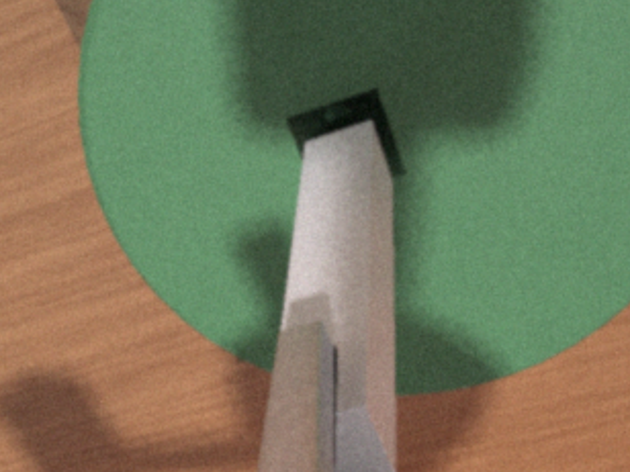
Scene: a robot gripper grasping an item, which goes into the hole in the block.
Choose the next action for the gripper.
It's lined up and straight, so guide it straight in.

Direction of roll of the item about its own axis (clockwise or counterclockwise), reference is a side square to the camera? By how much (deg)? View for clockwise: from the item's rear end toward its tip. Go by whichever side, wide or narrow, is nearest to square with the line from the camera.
22° counterclockwise
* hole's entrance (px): [346, 146]
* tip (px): [349, 161]
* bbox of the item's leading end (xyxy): [305, 119, 392, 200]
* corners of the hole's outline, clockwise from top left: [285, 118], [377, 87], [405, 173], [318, 200]
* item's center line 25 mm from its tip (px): [346, 222]
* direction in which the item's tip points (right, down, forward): [0.08, -0.67, 0.74]
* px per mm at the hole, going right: 4.7
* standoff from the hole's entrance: 8 mm
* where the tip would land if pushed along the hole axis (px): [350, 145]
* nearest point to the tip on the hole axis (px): [345, 162]
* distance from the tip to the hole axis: 1 mm
